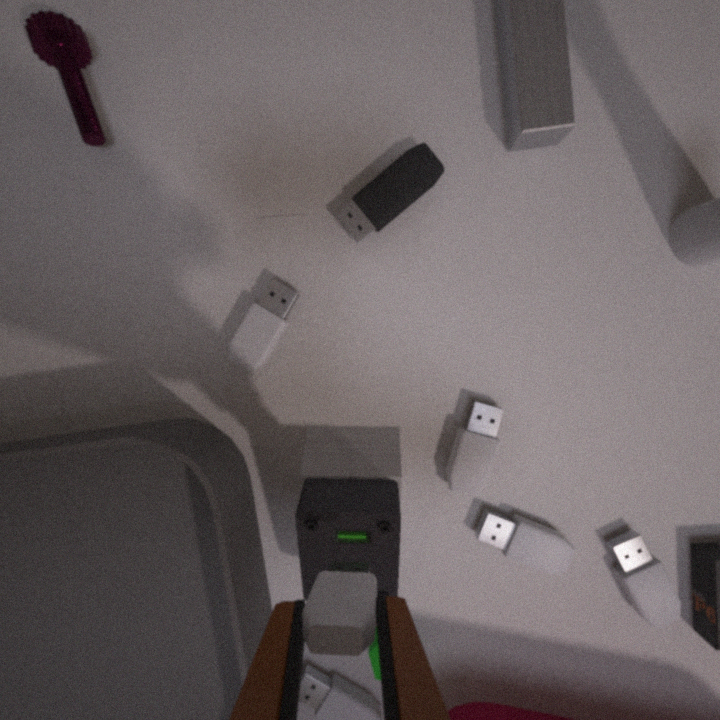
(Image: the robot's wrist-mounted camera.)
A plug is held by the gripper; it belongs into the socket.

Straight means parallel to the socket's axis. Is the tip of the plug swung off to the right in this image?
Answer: Yes.
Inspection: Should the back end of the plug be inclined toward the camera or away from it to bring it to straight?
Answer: The back end should be inclined 32° away from the camera.
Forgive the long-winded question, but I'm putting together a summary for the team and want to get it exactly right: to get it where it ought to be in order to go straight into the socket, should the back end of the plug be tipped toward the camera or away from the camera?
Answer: Away
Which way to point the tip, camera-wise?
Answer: Toward the camera.
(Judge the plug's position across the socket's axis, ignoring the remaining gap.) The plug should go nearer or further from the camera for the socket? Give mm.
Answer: Further, 4.2 mm.
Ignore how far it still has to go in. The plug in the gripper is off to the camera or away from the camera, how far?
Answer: To the camera, 4.2 mm.
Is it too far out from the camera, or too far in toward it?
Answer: Too far in toward the camera, 4.2 mm.
